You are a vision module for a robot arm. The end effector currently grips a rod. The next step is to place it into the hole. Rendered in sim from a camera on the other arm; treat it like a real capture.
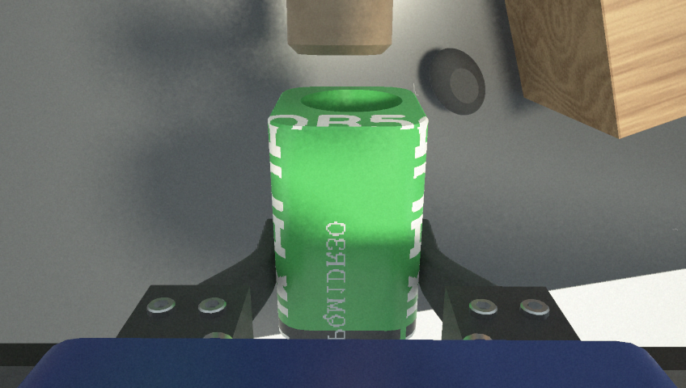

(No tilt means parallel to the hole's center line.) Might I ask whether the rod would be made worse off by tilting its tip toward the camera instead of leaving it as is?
Yes

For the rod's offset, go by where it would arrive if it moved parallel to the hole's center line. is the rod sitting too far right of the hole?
no
